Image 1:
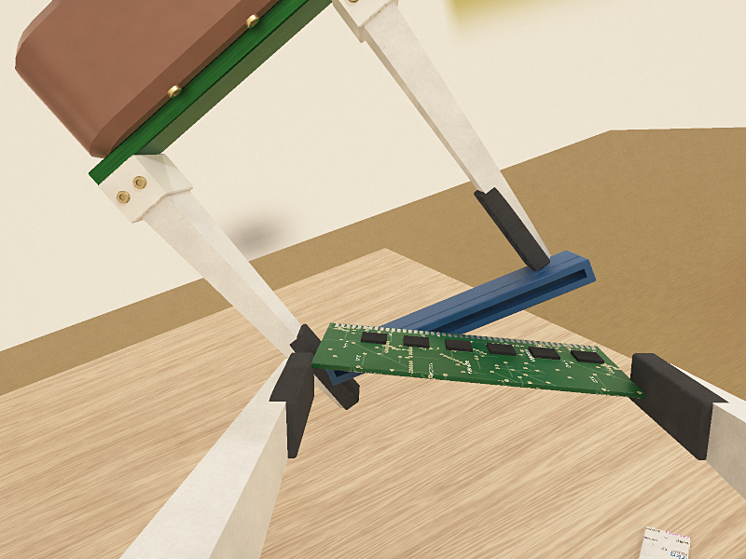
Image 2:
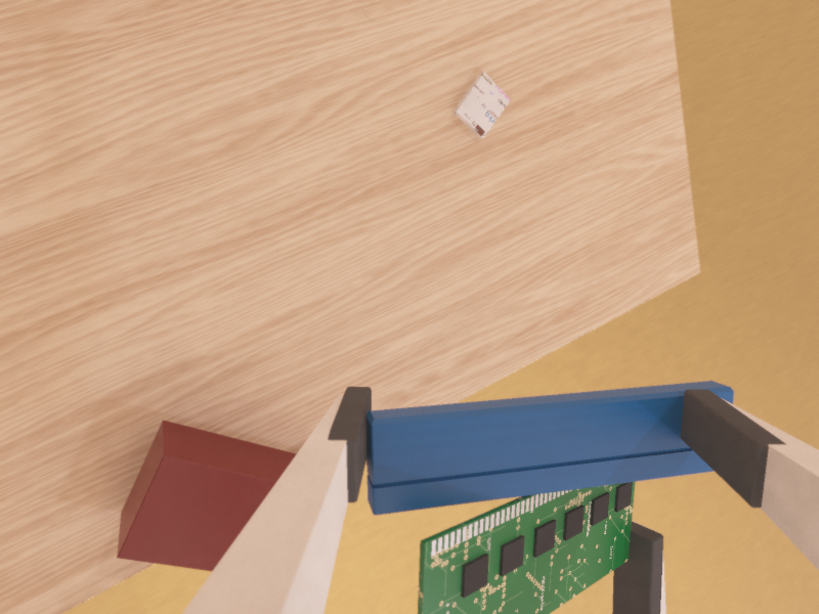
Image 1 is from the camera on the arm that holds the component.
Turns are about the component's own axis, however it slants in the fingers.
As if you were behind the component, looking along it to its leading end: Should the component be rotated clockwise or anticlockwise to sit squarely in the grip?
Anticlockwise
